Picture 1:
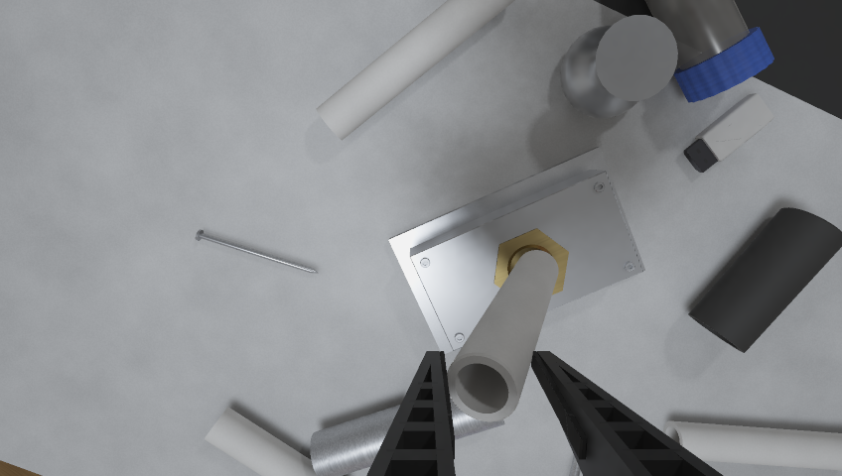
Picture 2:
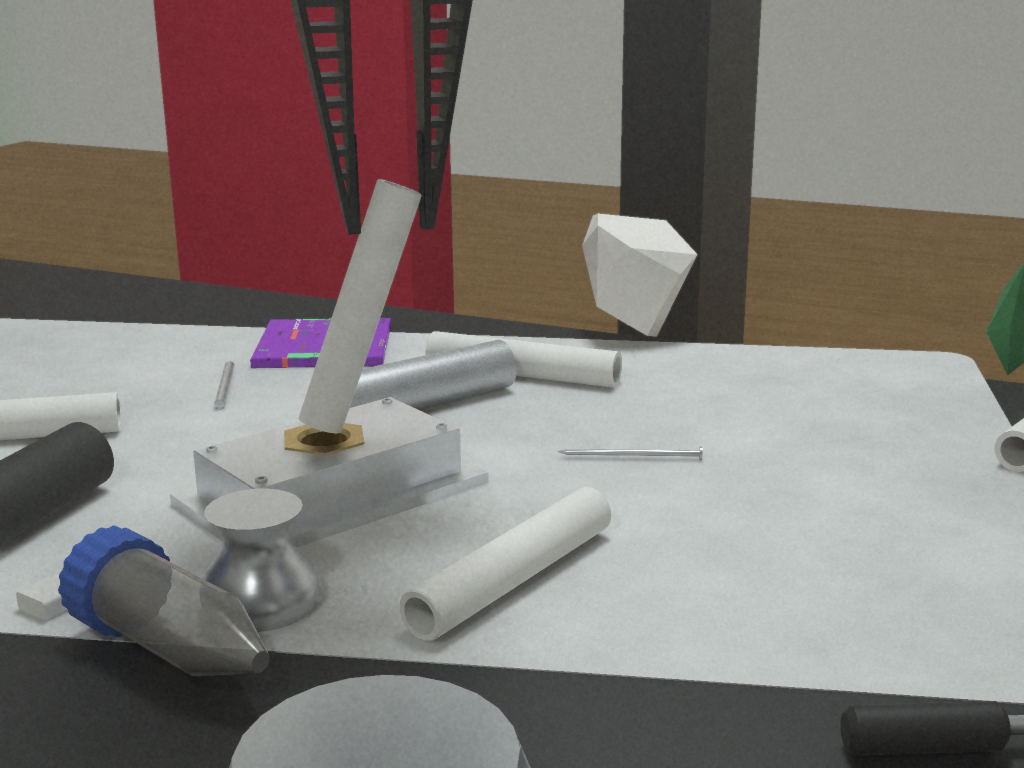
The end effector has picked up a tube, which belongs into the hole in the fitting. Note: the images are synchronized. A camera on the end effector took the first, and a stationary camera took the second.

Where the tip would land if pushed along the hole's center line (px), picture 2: [320, 436]
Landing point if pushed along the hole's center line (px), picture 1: [534, 266]
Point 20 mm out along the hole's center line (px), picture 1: [543, 279]
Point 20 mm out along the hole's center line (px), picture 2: [321, 390]
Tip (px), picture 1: [537, 269]
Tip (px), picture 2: [320, 424]
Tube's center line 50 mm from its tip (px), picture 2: [358, 309]
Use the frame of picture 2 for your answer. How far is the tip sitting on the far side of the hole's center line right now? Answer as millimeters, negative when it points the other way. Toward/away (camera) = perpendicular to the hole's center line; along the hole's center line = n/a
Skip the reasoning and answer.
-1
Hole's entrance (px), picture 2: [323, 436]
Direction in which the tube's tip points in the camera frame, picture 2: [-0.33, 0.93, 0.17]
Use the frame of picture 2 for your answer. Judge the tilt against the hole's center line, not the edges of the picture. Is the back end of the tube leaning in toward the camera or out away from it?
away
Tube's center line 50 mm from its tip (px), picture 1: [518, 310]
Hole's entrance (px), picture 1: [531, 267]
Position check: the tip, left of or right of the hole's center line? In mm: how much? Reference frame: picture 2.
Left, 1 mm
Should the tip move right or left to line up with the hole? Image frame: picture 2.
Right
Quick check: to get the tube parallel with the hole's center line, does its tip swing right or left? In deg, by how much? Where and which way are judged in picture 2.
Right, 21°
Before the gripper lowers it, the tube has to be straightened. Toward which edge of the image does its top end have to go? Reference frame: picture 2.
Left
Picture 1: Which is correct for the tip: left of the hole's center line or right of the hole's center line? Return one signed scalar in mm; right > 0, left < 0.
1
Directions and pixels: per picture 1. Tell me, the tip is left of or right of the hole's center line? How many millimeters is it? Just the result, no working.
Right, 1 mm
